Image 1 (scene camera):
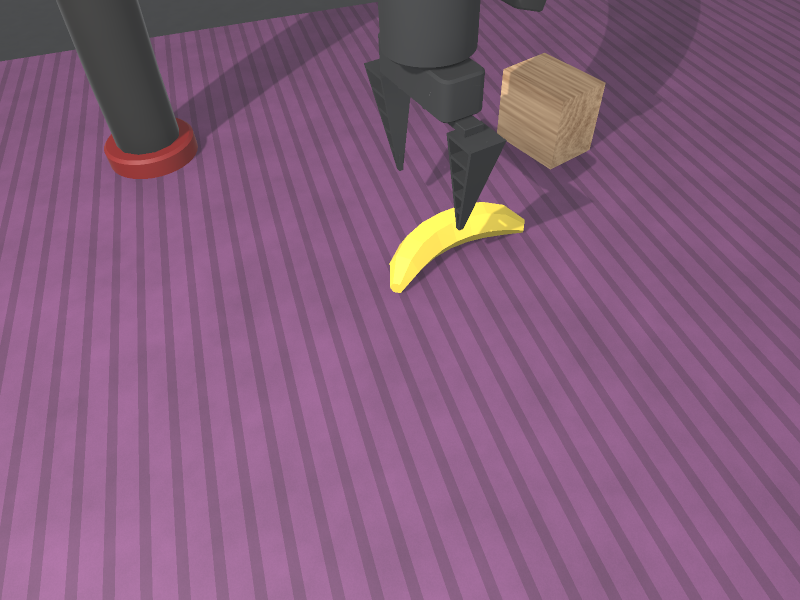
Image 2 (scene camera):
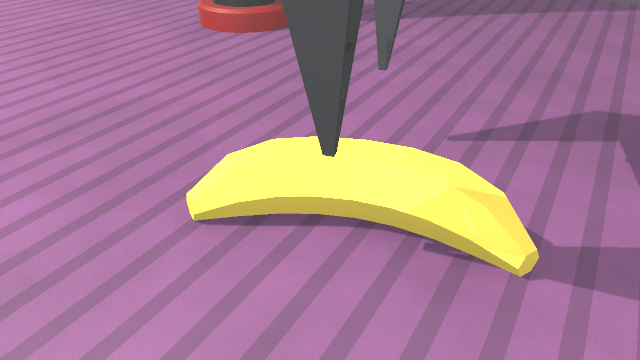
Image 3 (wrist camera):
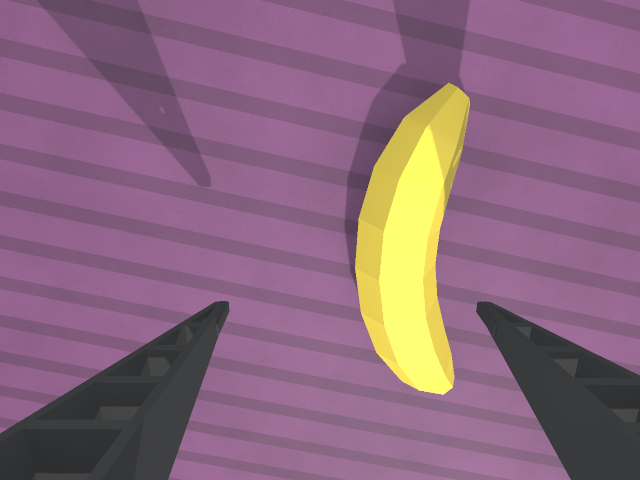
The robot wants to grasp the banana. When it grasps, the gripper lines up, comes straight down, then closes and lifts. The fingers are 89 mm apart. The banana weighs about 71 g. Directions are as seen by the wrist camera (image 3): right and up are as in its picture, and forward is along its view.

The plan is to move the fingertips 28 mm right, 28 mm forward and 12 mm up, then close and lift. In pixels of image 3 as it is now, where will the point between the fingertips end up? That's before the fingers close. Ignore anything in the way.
(413, 267)

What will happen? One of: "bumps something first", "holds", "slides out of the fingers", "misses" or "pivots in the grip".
holds

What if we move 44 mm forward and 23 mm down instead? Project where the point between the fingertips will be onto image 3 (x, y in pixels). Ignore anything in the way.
(345, 340)

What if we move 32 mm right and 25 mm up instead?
(442, 236)

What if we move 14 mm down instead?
(352, 344)
